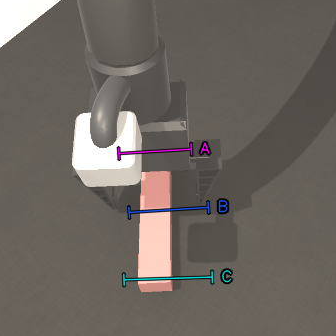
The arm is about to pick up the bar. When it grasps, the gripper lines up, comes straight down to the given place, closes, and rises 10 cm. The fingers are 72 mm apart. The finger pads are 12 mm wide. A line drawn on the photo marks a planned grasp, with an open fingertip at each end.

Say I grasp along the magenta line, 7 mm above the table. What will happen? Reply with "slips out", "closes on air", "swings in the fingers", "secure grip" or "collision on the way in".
closes on air
